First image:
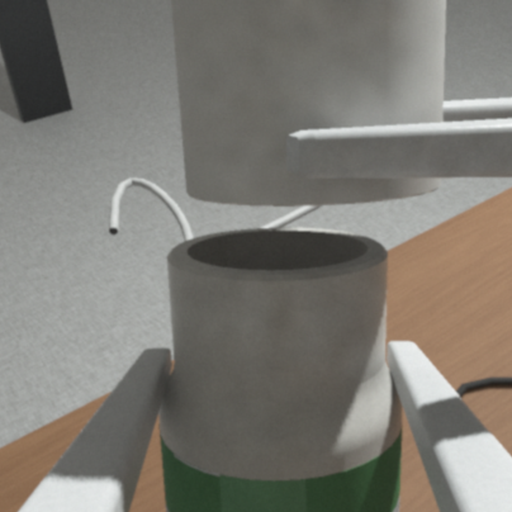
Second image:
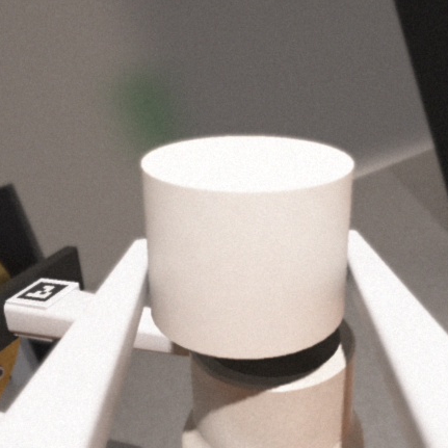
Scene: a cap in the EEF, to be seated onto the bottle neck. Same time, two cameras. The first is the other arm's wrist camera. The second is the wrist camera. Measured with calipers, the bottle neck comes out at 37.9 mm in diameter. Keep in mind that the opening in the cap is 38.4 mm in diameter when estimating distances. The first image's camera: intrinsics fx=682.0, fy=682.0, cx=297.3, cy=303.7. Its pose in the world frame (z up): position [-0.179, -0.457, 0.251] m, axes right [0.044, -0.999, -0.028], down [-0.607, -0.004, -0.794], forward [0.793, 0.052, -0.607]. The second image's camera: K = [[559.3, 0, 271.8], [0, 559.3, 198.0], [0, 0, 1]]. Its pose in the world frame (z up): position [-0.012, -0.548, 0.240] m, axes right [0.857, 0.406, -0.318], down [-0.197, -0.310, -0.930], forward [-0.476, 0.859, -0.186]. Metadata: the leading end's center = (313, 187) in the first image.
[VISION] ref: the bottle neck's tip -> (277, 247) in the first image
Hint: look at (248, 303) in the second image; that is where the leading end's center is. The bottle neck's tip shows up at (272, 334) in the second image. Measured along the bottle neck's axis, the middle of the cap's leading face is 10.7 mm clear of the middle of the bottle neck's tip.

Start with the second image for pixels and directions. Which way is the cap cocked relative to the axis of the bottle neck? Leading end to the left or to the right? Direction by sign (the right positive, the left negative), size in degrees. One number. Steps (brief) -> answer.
Leading end at (248, 303)
30 mm back along its center line: (248, 168)
If it were straight, that would be at (245, 169)
The difference has a component of 3.2 px to the right
At about 5.08 px/mm, that's 3.2 / 5.08 = 0.6 mm
Its back end leans asin(0.6 / 30) = 1° that way, so its leading end points to the left
So: -1
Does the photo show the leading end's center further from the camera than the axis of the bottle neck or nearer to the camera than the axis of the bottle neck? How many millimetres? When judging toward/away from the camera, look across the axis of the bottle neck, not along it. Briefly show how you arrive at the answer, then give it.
The second image: leading end at (248, 303), bottle neck at (272, 334)
The first image: leading end at (313, 187), bottle neck at (277, 247)
Let g be the gap along the axis, d the offset away from the second image's camera, and s the offset to the right in the second image
s ≈ -5.3 mm
In the second image it looks 6.4 mm out along the axis: 0.84 g + 0.55 d + 0.01 s = 6.4
In the first image it looks 6.0 mm across the axis (right is positive): -0.94 d - 0.35 s = 6.0
Solving: g = 10.6 mm, d = -4.4 mm
So: 4.4 mm nearer
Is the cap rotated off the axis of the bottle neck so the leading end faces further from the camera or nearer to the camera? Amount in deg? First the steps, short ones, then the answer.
Leading end at (248, 303)
30 mm back along its center line: (248, 168)
If it were straight, that would be at (245, 169)
The difference has a component of 0.7 px further from the camera
At about 1.46 px/mm, that's 0.7 / 1.46 = 0.5 mm
Its back end leans asin(0.5 / 30) = 1° that way, so its leading end points nearer to the camera
So: 1° nearer
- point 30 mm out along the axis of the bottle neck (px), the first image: (273, 63)
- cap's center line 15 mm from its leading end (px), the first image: (310, 91)
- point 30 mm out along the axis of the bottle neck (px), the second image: (271, 211)
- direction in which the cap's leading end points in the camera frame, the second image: [-0.01, 0.95, 0.32]
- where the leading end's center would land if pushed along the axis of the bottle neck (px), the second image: (249, 345)
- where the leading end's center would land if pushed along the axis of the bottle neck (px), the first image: (313, 251)
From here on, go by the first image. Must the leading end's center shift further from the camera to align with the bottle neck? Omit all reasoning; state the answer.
yes
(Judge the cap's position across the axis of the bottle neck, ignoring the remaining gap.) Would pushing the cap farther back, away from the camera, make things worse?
No
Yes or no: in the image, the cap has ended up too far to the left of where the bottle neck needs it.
No
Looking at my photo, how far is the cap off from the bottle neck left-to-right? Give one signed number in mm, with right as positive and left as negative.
+6.1 mm
